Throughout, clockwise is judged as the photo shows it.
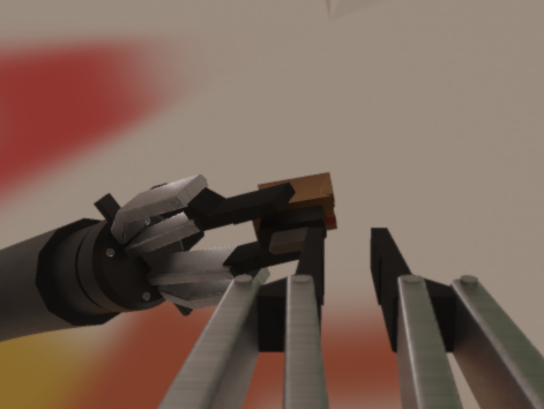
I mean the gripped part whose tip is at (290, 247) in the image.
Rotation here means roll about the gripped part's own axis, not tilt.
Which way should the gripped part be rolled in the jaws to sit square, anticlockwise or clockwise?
Anticlockwise

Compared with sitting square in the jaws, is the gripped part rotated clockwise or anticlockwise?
Clockwise
